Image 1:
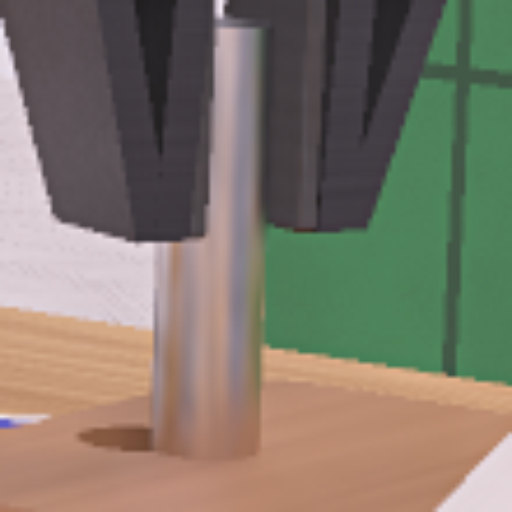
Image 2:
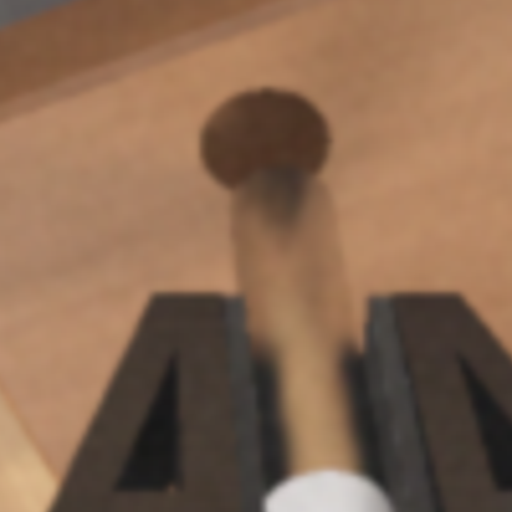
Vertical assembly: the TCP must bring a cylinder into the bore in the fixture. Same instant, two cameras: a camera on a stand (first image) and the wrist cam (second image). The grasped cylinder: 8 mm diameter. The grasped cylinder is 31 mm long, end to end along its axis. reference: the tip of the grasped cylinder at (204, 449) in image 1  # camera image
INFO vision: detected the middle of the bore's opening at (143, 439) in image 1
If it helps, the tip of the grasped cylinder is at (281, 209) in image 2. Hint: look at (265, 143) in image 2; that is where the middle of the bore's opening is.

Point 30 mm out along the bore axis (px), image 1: (160, 34)
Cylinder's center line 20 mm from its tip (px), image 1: (213, 176)
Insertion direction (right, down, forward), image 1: [-0.04, 1.00, 0.06]
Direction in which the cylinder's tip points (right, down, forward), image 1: [-0.03, 1.00, 0.04]
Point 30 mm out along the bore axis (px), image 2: (302, 439)
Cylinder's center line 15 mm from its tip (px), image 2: (300, 341)
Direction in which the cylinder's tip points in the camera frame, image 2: [0.00, -0.42, 0.91]
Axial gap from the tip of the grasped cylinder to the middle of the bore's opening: 0.02 cm
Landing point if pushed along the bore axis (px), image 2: (281, 207)
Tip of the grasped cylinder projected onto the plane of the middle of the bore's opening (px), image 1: (204, 452)

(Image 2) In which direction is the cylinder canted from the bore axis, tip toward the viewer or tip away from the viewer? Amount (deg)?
1.2 degrees away

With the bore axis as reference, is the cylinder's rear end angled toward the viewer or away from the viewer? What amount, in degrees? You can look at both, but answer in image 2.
1.2 degrees toward

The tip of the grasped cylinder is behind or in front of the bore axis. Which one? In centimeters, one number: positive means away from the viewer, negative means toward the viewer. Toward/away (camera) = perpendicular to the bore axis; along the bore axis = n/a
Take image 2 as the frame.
0.60

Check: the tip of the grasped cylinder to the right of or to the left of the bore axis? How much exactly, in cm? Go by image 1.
0.45 cm right

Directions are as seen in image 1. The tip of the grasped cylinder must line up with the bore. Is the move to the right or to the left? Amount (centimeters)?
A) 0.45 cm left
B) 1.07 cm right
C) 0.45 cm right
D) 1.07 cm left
A

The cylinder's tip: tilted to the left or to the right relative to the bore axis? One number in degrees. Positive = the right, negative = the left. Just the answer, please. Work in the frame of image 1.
0.6

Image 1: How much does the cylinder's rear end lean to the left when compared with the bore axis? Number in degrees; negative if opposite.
0.6
